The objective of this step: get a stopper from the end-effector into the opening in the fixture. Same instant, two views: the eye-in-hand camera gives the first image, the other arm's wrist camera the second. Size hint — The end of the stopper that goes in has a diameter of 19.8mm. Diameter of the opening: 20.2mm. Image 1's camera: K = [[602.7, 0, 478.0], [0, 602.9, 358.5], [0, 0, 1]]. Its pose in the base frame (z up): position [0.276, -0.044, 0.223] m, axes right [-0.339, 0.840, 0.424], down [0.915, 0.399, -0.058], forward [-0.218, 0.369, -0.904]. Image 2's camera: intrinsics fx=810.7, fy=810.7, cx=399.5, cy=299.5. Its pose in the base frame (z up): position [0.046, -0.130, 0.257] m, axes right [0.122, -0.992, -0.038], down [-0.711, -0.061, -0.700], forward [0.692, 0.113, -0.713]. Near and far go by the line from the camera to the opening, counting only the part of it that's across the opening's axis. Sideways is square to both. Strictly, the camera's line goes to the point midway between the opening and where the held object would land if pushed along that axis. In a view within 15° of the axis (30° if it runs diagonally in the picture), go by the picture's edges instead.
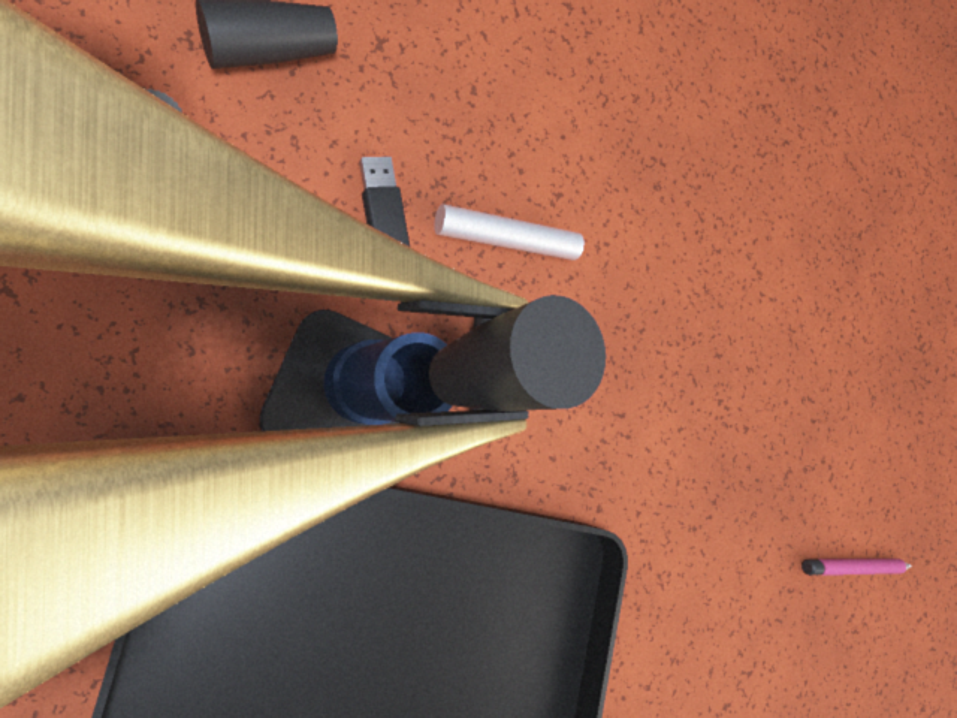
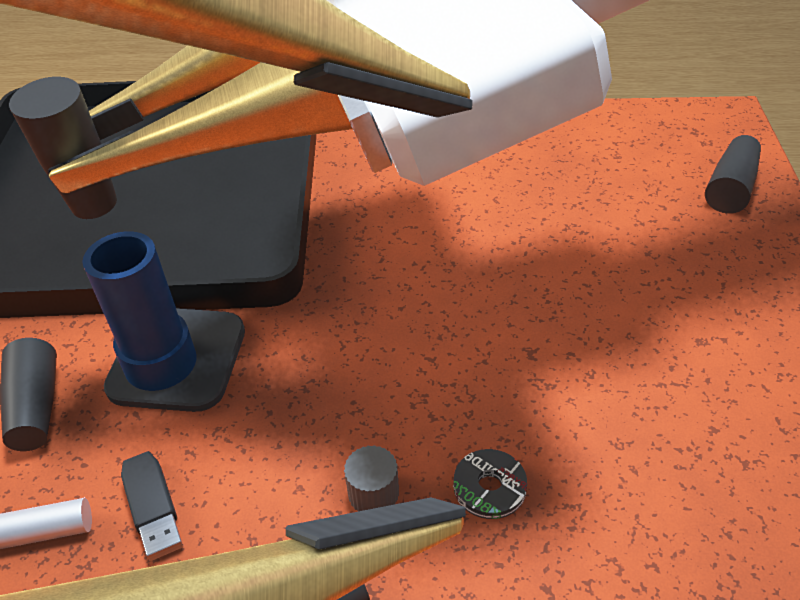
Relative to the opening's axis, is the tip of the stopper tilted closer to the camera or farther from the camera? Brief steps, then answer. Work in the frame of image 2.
Tip at (94,203)
30 mm back along its center line: (61,133)
If it were straight, that would be at (65,129)
The difference has a component of 2.9 px closer to the camera
At about 1.67 px/mm, that's 2.9 / 1.67 = 1.7 mm
Its rear end leans asin(1.7 / 30) = 3° that way, so its tip points farther from the camera
Answer: farther
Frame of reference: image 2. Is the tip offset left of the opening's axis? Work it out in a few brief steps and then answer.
Tip at (94,203), opening at (118,254)
Gap along the axis ≈ 24.1 mm
Pushed straight in, it lands at (114,255)
Its miss has a component of 4.4 px left
Scale that way ≈ 2.87 px/mm
Offset = 4.4 / 2.87 = 1.5 mm
Answer: yes
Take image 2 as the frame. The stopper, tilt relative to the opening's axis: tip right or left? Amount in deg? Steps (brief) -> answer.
Tip at (94,203)
30 mm back along its center line: (61,133)
If it were straight, that would be at (65,129)
The difference has a component of 4.7 px left
At about 3.33 px/mm, that's 4.7 / 3.33 = 1.4 mm
Its rear end leans asin(1.4 / 30) = 3° that way, so its tip points right
Answer: 3 degrees right
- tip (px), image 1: (458,375)
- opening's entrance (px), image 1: (419,378)
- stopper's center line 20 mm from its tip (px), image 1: (497,366)
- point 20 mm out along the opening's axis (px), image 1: (446,376)
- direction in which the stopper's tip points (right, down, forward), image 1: [-0.45, 0.12, 0.88]
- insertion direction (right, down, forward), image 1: [-0.42, 0.06, 0.90]
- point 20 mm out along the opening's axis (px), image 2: (102,211)
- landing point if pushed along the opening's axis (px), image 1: (424,378)
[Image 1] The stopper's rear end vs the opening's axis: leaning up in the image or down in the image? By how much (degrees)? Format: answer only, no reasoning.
4 degrees up
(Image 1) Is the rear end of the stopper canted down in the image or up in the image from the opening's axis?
up
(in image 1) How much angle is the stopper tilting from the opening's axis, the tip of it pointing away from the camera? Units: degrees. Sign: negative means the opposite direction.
-2
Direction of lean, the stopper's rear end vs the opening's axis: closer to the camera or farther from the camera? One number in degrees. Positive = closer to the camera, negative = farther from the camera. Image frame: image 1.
-2
